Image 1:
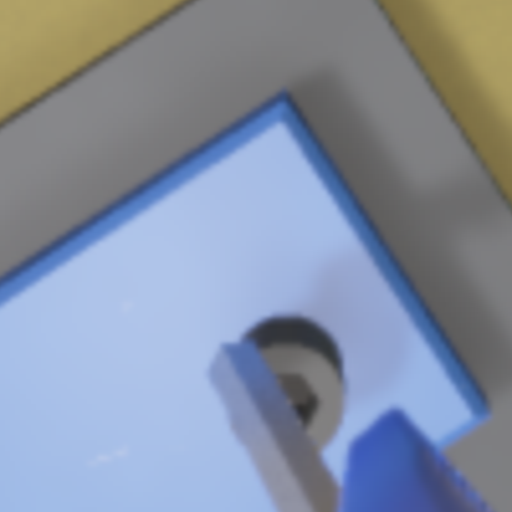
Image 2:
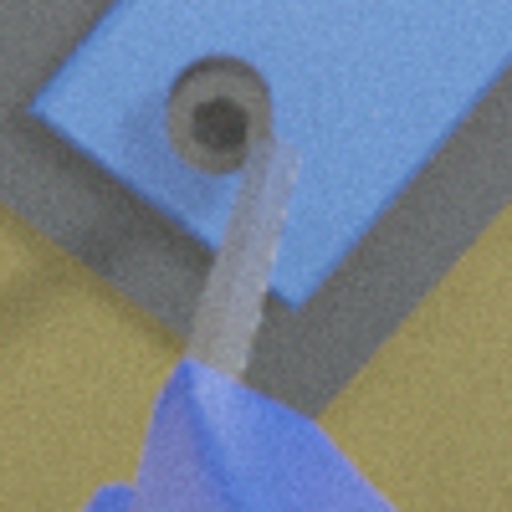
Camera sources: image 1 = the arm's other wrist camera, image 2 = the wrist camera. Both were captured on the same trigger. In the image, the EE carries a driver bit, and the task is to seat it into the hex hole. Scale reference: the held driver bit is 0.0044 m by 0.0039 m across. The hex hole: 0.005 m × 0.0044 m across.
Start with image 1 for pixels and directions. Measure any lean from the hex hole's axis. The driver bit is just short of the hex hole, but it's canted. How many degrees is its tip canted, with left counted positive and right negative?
+10°
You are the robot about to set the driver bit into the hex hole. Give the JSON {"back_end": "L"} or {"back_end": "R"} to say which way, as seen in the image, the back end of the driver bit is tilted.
{"back_end": "R"}
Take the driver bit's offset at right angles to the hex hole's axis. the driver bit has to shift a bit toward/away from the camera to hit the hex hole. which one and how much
away, 3 mm
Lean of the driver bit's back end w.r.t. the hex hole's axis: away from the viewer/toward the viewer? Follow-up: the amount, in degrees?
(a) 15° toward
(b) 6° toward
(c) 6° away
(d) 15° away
b
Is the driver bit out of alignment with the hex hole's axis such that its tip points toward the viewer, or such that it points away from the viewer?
away
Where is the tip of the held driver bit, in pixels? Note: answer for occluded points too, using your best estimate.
(237, 369)
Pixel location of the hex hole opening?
(285, 404)
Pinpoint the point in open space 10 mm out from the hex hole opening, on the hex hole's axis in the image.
(284, 460)
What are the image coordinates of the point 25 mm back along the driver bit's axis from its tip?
(298, 479)
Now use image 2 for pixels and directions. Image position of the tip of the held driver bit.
(274, 158)
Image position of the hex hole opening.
(219, 124)
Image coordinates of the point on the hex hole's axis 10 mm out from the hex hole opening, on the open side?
(218, 163)
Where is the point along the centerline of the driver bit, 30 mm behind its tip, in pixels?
(218, 349)
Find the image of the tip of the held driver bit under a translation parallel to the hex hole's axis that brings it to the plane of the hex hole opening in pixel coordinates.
(274, 150)
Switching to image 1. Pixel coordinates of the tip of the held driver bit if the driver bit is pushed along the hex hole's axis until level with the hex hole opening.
(237, 358)
